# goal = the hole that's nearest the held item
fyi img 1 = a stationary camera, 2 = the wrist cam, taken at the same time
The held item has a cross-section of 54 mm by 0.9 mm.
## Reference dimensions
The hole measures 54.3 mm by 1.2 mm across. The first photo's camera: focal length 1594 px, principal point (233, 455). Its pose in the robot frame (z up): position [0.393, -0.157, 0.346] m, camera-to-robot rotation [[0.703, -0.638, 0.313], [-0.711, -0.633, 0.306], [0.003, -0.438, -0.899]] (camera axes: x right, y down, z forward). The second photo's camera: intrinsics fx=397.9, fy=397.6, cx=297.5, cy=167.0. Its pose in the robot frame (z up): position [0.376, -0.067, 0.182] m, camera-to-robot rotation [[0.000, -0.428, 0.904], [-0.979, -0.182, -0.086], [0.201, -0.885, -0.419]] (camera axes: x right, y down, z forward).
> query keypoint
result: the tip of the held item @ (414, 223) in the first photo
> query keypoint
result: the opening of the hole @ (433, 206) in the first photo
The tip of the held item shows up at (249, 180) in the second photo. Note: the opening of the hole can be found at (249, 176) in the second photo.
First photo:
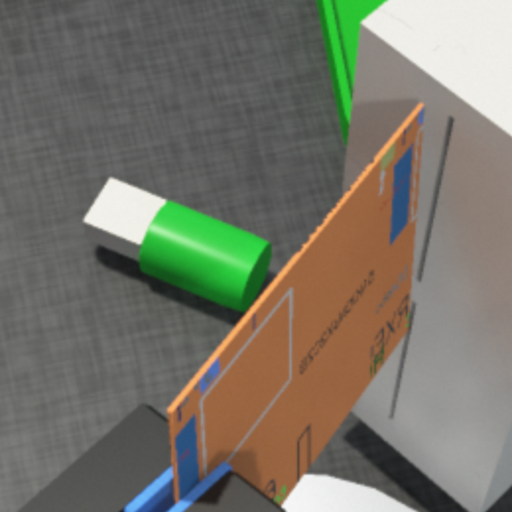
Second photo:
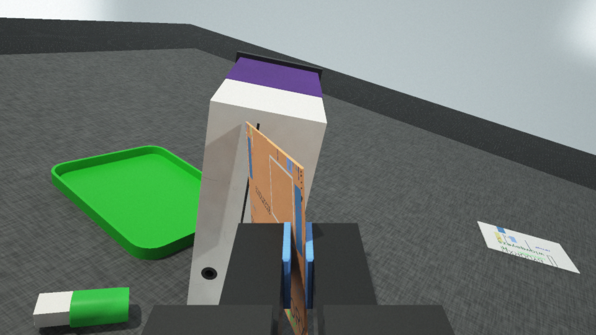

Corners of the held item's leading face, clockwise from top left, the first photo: (420, 109), (424, 110), (408, 324), (404, 323)
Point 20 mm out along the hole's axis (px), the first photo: (362, 269)
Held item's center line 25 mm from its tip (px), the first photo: (354, 301)
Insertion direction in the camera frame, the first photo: [0.70, -0.64, 0.31]
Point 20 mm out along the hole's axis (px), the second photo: (244, 197)
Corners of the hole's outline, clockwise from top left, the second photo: (256, 125), (259, 125), (242, 222), (240, 221)
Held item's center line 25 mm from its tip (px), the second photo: (260, 196)
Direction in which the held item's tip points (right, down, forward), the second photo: [-0.28, -0.24, 0.93]
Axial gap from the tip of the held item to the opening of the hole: 6.5 mm
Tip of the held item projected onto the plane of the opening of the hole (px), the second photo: (251, 173)
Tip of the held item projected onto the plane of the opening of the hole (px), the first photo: (436, 203)
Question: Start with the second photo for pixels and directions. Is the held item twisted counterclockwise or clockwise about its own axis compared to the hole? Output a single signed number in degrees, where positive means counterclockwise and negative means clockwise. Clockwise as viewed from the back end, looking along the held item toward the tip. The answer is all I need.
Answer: 12
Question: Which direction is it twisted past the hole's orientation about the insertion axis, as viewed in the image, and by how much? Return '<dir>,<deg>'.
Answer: counterclockwise,12
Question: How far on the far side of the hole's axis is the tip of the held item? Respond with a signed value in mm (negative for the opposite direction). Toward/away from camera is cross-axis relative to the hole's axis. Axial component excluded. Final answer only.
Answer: -1.6
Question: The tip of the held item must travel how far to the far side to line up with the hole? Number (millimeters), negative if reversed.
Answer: 1.6
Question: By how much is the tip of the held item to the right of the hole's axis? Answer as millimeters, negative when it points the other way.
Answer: 0.5
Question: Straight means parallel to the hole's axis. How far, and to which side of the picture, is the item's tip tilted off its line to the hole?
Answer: 13° to the left
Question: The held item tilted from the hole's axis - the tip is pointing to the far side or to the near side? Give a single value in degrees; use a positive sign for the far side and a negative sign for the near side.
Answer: 15
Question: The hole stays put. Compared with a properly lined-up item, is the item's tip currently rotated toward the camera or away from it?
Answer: The tip is rotated 15° away from the camera.
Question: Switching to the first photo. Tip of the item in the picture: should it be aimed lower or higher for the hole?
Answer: lower
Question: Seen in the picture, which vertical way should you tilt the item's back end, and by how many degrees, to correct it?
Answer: Up, 8°
